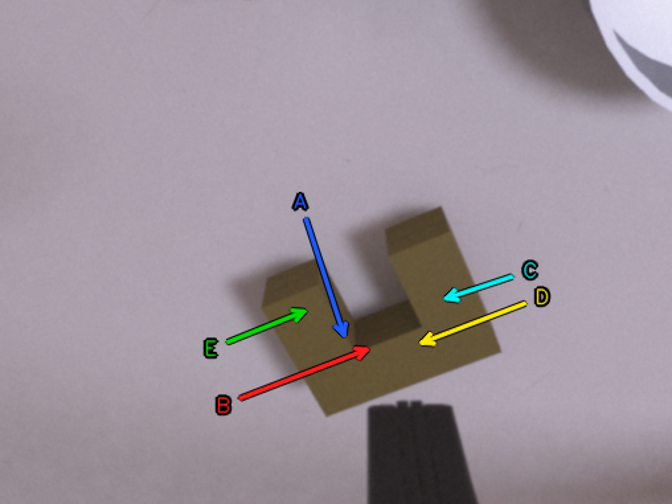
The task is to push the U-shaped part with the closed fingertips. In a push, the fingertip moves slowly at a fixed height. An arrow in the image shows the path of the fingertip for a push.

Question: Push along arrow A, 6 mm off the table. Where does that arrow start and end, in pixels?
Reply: From [306, 219] to [343, 334]

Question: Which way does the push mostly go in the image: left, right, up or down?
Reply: down

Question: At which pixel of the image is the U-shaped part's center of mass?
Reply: [385, 320]

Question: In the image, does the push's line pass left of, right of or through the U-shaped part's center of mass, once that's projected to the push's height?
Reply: Left of it

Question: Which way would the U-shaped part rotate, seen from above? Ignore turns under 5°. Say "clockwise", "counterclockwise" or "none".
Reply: counterclockwise
